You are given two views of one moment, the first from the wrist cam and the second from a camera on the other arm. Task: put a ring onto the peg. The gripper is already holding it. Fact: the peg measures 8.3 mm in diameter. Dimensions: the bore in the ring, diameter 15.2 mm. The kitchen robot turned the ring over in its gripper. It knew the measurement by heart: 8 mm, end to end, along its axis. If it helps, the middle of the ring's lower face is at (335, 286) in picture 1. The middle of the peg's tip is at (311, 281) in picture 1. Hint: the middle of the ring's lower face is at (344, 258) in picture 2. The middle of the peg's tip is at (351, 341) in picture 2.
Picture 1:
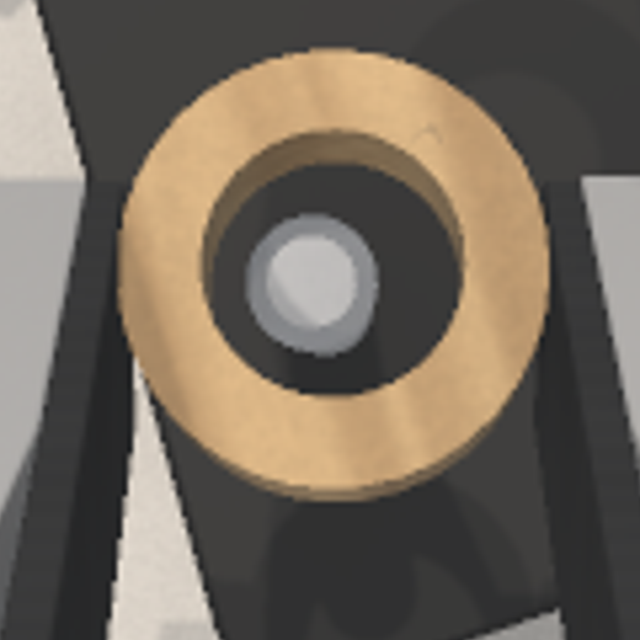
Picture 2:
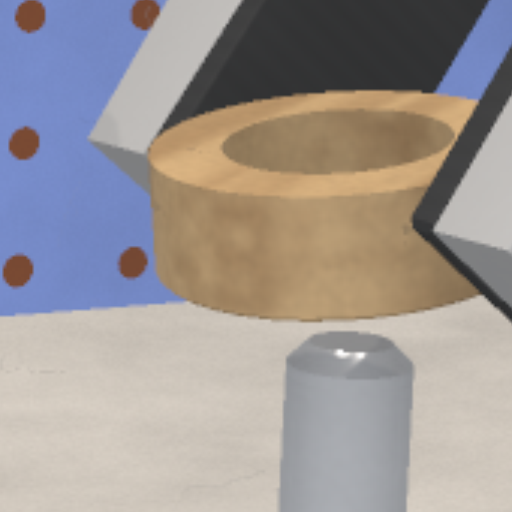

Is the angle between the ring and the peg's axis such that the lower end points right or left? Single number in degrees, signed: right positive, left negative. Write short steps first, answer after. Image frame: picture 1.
Lower end at (335, 286)
10 mm back along its center line: (331, 252)
If it were straight, that would be at (333, 279)
The difference has a component of 2.0 px left
At about 17.79 px/mm, that's 2.0 / 17.79 = 0.1 mm
Its tail end leans asin(0.1 / 10) = 1° that way, so its lower end points right
Final answer: 1
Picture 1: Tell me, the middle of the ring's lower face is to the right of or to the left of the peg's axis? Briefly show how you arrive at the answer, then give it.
Lower end at (335, 286), peg at (311, 281)
Gap along the axis ≈ 5.1 mm
Pushed straight on, it lands at (336, 288)
Its miss has a component of 24.8 px right
Scale that way ≈ 15.88 px/mm
Offset = 24.8 / 15.88 = 1.6 mm
Final answer: Right
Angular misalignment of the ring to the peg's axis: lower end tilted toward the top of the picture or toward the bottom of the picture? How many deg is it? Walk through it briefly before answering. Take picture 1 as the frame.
Lower end at (335, 286)
10 mm back along its center line: (331, 252)
If it were straight, that would be at (333, 279)
The difference has a component of 27.1 px toward the top of the picture
At about 18.33 px/mm, that's 27.1 / 18.33 = 1.5 mm
Its tail end leans asin(1.5 / 10) = 9° that way, so its lower end points toward the bottom of the picture
Final answer: 9° down
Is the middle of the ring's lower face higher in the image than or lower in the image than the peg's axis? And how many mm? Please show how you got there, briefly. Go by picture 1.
Lower end at (335, 286), peg at (311, 281)
Gap along the axis ≈ 5.1 mm
Pushed straight on, it lands at (336, 288)
Its miss has a component of 7.2 px toward the bottom of the picture
Scale that way ≈ 16.4 px/mm
Offset = 7.2 / 16.4 = 0.4 mm
Final answer: 0.4 mm lower
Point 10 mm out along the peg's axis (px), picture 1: (308, 275)
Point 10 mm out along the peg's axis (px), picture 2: (359, 188)
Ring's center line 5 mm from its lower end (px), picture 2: (340, 184)
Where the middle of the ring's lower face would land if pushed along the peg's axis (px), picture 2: (340, 335)
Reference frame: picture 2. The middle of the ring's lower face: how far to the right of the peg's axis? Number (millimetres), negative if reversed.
-0.7
